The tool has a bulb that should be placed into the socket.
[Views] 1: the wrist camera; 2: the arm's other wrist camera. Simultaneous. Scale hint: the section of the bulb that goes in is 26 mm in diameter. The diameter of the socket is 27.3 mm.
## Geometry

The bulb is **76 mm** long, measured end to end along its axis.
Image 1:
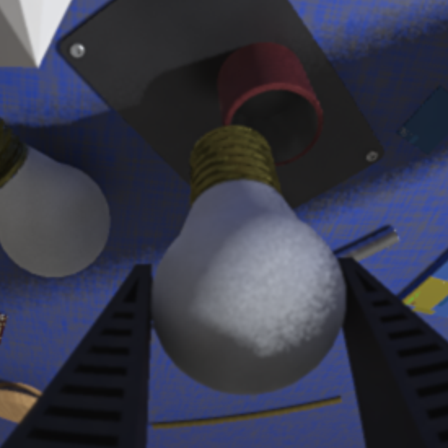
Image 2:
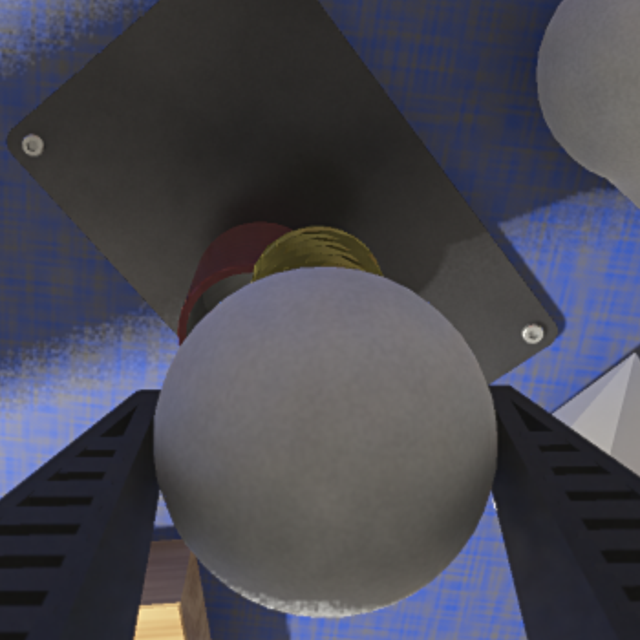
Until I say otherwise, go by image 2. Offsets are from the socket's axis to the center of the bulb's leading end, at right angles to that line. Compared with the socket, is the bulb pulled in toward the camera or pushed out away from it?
Pulled in
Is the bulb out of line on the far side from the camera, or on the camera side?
On the camera side, 11.6 mm.
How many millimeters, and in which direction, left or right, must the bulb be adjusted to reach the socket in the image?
11.8 mm, left
